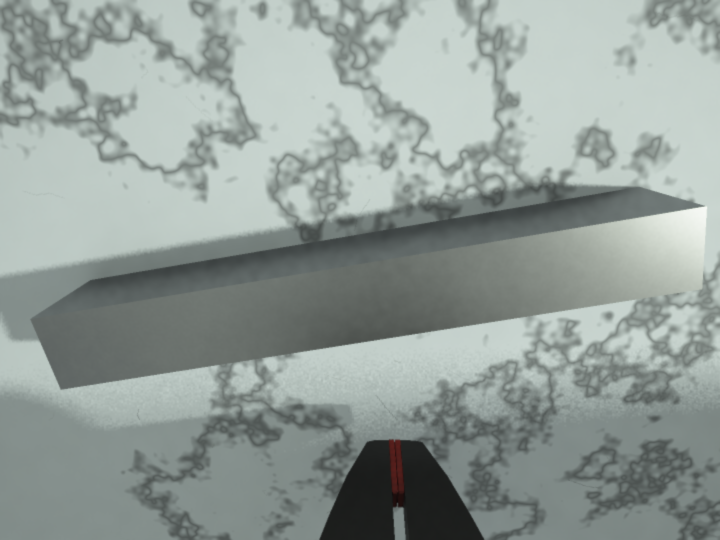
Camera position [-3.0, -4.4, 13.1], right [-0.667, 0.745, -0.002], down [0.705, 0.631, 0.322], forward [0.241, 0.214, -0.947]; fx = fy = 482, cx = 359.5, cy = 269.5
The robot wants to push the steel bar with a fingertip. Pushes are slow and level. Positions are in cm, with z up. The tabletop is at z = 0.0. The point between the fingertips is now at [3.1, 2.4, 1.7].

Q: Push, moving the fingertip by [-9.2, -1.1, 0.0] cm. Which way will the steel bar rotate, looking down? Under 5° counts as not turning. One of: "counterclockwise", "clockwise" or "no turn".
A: counterclockwise

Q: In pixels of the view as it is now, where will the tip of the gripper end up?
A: [631, 176]
